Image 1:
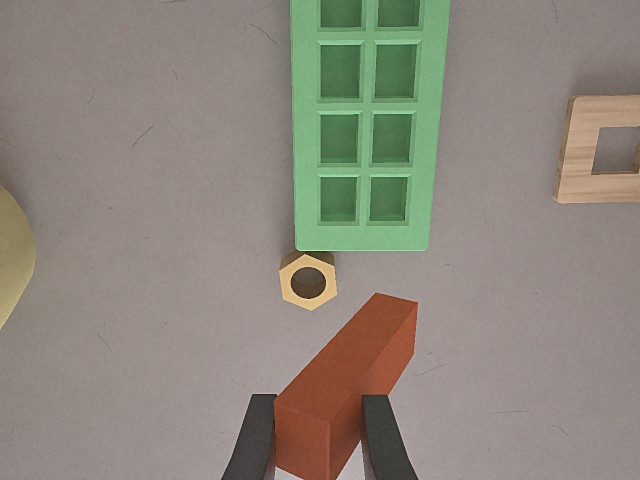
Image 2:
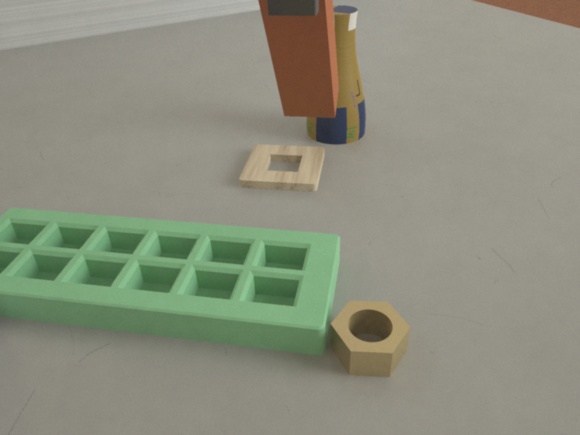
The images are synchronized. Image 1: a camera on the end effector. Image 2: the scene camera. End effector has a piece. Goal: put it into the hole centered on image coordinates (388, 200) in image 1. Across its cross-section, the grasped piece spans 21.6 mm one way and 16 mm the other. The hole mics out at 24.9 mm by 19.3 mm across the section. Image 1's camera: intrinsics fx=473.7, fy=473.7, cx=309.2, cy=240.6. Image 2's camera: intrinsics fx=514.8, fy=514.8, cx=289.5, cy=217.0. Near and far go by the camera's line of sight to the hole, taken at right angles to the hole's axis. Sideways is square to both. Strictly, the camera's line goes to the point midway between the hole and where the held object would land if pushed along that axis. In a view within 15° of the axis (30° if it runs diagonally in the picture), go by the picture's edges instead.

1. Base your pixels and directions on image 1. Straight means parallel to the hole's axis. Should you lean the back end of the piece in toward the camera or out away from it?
away

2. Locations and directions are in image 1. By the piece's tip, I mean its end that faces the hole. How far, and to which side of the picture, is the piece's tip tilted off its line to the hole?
26° to the right

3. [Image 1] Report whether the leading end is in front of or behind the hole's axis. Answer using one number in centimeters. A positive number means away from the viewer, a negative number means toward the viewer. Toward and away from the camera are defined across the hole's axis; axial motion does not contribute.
1.39

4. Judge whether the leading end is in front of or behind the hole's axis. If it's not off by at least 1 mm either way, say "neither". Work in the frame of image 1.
behind

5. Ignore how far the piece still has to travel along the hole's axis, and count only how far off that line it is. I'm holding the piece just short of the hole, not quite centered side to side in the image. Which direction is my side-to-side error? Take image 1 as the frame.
Leftward.

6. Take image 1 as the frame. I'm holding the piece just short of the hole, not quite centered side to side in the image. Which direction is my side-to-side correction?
Rightward.

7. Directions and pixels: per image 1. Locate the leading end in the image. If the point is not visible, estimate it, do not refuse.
[395, 322]

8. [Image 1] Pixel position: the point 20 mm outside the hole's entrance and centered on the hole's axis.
[394, 212]

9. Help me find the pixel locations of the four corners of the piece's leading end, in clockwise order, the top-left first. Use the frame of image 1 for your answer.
[378, 293], [416, 302], [412, 351], [375, 340]

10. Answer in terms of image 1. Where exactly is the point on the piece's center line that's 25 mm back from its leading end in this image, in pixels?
[368, 357]

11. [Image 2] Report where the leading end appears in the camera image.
[311, 102]

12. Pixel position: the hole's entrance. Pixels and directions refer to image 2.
[282, 254]

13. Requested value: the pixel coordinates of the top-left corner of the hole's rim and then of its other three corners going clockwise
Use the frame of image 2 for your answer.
[264, 242], [307, 245], [301, 267], [256, 263]

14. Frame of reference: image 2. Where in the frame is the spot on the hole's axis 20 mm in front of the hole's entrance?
[280, 225]

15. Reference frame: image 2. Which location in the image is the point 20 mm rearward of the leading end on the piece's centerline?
[307, 70]

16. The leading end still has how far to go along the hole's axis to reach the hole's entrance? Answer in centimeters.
9.30 cm

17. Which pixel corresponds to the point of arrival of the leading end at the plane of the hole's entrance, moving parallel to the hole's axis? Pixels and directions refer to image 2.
[313, 268]

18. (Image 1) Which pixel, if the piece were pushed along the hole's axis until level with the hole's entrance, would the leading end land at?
[370, 232]
